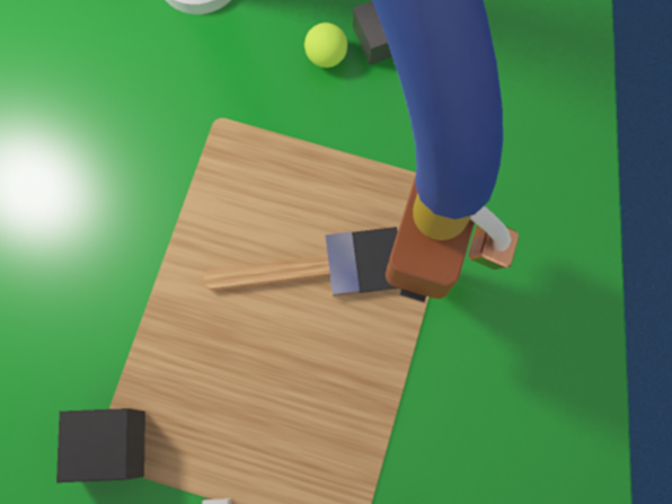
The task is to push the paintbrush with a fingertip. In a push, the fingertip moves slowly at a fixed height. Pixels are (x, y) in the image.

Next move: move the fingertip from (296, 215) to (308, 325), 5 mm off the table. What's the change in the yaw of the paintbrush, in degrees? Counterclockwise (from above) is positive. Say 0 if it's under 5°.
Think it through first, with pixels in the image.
In the image, it goes mostly down.
The center of mass is at (329, 265).
The push's line passes left of the center of mass.
Pushing down, left of the center of mass, turns it counterclockwise.
Answer: 47
